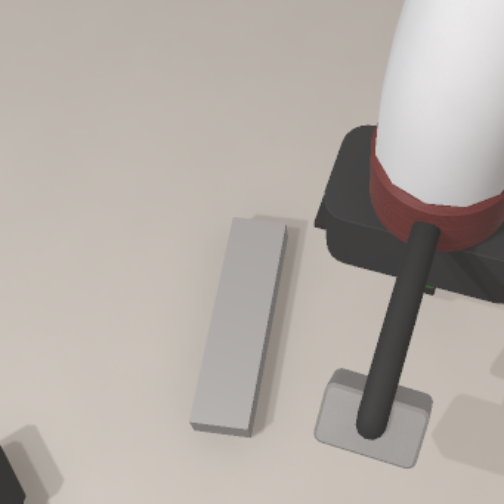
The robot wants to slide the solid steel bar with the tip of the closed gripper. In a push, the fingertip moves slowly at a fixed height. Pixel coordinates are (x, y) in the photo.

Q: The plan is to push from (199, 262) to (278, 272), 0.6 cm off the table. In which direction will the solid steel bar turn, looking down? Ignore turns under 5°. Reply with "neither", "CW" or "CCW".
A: CW

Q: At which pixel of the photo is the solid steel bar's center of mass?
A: (241, 323)
